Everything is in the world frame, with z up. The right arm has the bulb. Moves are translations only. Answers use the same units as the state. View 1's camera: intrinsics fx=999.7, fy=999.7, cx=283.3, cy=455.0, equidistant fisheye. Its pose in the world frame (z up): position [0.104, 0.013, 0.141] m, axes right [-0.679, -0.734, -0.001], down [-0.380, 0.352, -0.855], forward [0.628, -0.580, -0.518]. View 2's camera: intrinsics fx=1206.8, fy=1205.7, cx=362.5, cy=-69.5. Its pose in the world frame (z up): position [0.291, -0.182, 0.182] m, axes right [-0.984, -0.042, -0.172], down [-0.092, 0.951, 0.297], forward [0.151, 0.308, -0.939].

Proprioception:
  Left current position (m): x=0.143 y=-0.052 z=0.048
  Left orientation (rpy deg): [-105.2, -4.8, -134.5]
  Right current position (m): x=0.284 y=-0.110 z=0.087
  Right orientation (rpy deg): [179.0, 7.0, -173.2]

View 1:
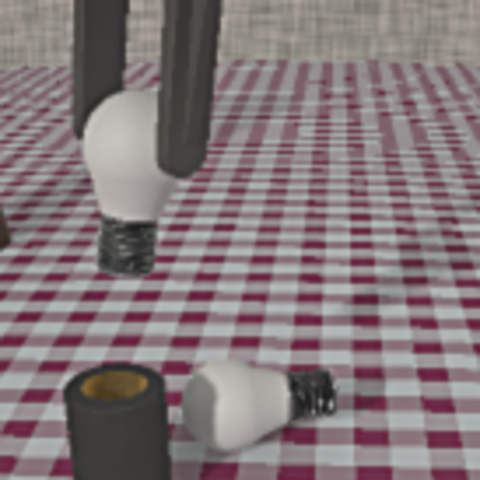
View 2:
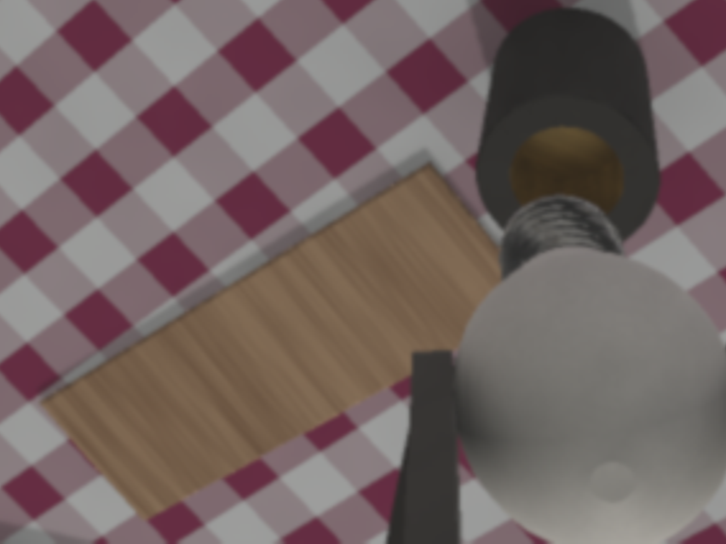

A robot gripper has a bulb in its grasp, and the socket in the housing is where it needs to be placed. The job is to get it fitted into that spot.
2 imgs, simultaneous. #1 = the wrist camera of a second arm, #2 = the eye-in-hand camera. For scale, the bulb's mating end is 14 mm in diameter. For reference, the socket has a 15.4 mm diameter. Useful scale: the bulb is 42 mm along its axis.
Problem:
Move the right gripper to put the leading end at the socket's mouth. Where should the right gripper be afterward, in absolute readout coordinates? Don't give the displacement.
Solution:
x=0.283 y=-0.104 z=0.059
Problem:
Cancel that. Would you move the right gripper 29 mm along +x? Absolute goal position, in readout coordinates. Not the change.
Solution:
x=0.313 y=-0.110 z=0.087
